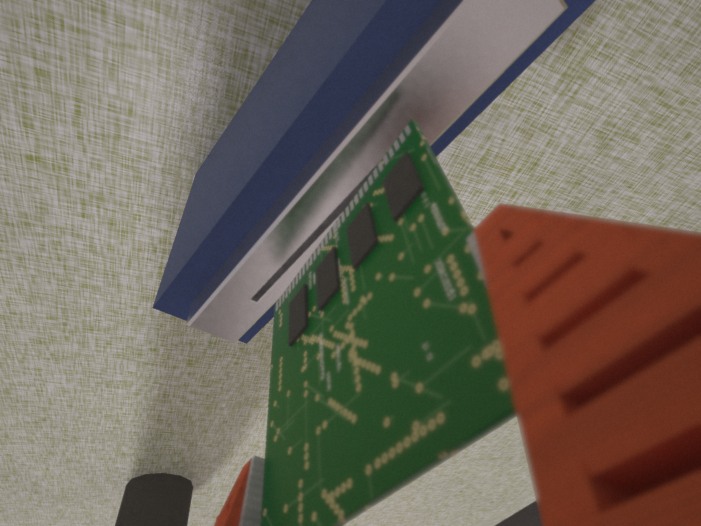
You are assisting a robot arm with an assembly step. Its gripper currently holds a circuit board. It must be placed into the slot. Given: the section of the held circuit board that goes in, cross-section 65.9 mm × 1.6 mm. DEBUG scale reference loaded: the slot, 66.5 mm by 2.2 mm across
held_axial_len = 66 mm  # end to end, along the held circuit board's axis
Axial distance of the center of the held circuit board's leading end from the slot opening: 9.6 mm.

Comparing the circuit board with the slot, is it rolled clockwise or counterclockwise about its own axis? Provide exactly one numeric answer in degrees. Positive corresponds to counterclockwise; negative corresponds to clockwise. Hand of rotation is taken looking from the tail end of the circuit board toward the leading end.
7
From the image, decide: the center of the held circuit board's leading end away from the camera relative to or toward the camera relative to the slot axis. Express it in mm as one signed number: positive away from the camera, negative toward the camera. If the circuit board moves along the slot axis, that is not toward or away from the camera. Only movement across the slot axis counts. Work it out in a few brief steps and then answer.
Leading end at (334, 227), slot at (315, 236)
Gap along the axis ≈ 9.6 mm
Pushed straight in, it lands at (331, 206)
Its miss has a component of 28.1 px toward the camera
Scale that way ≈ 2.86 px/mm
Offset = 28.1 / 2.86 = 9.8 mm
Answer: -9.8
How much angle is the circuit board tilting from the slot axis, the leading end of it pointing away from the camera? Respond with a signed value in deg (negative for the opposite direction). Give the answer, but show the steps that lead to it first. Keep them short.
Leading end at (334, 227)
50 mm back along its center line: (353, 401)
If it were straight, that would be at (359, 404)
The difference has a component of 2.8 px toward the camera
At about 3.04 px/mm, that's 2.8 / 3.04 = 0.9 mm
Its tail end leans asin(0.9 / 50) = 1° that way, so its leading end points away from the camera
Answer: 1
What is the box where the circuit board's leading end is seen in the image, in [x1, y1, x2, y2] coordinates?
[276, 123, 413, 303]
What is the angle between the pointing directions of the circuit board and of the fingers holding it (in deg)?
6°
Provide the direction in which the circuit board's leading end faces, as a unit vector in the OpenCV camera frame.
[-0.08, -0.65, 0.75]
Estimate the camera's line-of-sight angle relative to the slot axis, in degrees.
38°
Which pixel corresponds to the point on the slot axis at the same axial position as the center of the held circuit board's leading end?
(317, 258)
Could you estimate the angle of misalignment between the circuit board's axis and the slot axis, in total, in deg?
2°
